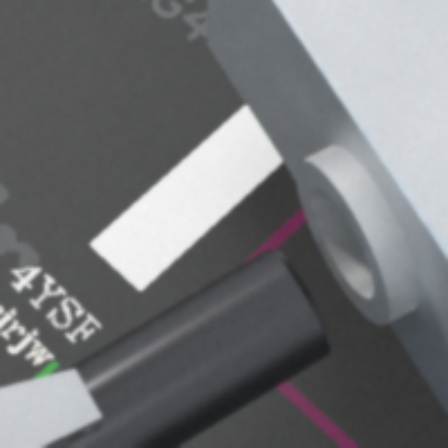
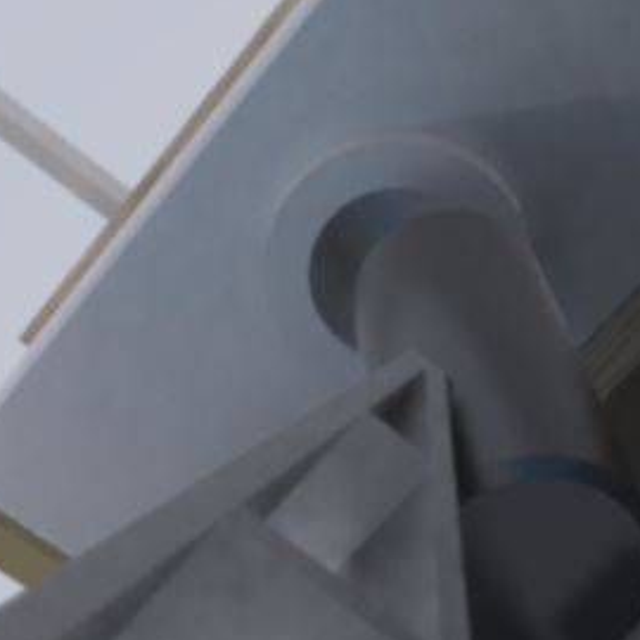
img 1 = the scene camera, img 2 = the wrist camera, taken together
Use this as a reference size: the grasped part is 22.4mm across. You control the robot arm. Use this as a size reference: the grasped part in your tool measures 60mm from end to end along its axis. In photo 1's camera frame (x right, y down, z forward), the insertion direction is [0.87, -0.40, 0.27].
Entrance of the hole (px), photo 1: (341, 242)
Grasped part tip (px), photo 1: (304, 297)
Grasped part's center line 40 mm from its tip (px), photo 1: (118, 410)
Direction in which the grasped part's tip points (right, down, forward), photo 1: [0.86, -0.48, 0.18]
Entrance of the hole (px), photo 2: (399, 278)
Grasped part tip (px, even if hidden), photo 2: (448, 297)
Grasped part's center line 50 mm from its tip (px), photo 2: (513, 520)
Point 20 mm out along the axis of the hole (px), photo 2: (396, 334)
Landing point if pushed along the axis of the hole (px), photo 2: (447, 269)
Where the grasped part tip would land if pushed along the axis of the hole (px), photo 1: (354, 271)
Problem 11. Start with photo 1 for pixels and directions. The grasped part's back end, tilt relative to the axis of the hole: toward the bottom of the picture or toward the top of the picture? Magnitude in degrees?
Down, 3°
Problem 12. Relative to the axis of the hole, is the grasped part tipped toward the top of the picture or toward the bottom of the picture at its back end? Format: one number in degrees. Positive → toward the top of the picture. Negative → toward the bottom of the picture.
-3
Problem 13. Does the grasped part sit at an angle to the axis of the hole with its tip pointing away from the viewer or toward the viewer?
Toward
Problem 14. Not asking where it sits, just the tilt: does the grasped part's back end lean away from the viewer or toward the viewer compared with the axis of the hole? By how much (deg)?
Away, 6°
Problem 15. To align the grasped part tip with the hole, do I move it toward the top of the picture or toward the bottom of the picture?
Up
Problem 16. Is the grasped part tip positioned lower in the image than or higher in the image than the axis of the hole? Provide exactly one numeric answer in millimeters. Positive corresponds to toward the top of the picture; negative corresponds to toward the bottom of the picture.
-6
